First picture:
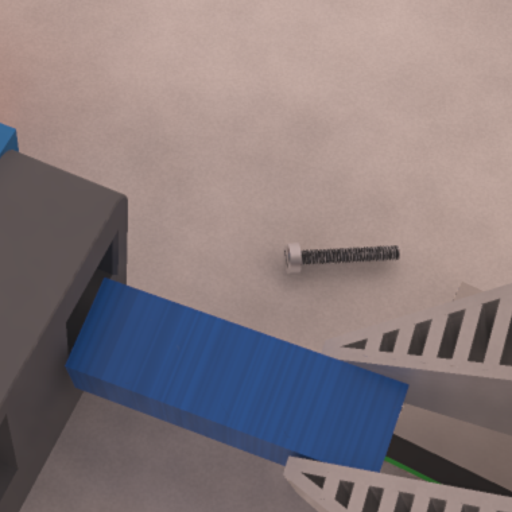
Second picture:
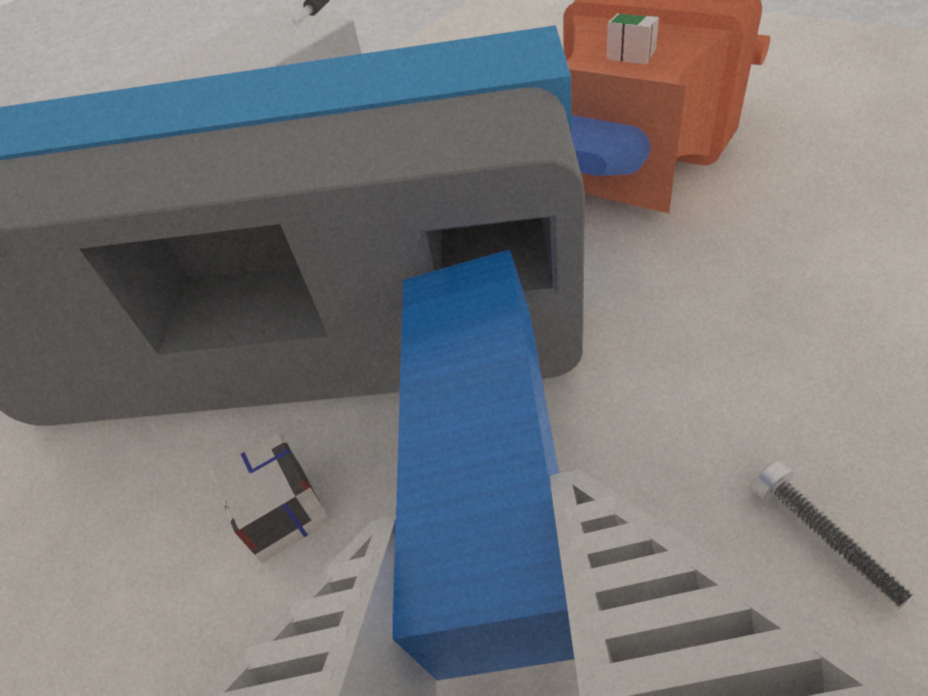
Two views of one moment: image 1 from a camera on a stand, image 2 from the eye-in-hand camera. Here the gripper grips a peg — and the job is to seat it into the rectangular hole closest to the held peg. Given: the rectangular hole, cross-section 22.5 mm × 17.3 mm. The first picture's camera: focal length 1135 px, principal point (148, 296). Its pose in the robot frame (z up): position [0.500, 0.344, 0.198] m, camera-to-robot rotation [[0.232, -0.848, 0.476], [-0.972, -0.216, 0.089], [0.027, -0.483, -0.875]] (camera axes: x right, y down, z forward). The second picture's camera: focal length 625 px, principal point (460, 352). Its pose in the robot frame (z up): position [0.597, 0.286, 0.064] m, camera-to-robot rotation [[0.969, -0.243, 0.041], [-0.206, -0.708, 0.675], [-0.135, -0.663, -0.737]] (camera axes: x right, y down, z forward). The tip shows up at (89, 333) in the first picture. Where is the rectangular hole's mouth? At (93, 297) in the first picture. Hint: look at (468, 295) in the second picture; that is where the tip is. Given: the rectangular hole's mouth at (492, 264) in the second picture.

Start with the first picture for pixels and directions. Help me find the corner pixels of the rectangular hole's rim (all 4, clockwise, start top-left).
(116, 235), (116, 276), (71, 358), (68, 321)
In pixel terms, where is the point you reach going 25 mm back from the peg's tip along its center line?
(198, 373)
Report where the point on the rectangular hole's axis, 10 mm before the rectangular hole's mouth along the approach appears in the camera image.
(136, 315)
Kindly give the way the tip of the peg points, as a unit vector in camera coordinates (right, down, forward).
[-0.92, -0.33, 0.20]
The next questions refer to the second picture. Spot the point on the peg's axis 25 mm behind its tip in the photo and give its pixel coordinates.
(475, 391)
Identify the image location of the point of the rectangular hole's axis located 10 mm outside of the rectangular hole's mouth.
(494, 300)
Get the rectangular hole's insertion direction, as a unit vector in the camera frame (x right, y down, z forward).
[-0.01, -0.74, 0.67]
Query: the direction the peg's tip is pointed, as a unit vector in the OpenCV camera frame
[-0.04, -0.71, 0.70]
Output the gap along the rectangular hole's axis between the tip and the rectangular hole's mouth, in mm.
1.6
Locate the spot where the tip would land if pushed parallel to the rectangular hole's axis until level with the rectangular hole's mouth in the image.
(467, 289)
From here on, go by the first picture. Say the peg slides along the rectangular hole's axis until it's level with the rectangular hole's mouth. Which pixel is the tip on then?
(82, 330)
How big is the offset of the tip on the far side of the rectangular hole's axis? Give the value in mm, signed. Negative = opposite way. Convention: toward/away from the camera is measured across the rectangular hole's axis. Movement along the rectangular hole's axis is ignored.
2.9
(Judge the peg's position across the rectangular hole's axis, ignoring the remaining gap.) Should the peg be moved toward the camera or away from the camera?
toward the camera
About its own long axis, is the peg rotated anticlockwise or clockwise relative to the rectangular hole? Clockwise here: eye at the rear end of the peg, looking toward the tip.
anticlockwise
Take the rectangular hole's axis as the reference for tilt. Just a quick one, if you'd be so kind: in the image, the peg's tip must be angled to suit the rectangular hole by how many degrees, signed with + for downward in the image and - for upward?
-3°
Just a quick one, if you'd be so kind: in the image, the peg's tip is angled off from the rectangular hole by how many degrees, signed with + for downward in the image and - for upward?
+3°
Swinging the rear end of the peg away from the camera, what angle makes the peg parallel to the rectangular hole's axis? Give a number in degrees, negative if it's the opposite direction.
1
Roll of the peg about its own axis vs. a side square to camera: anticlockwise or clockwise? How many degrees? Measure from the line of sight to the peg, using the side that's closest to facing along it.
15° clockwise
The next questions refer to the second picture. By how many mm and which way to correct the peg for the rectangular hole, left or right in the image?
5.0 mm right
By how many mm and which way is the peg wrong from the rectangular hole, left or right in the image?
5.0 mm left
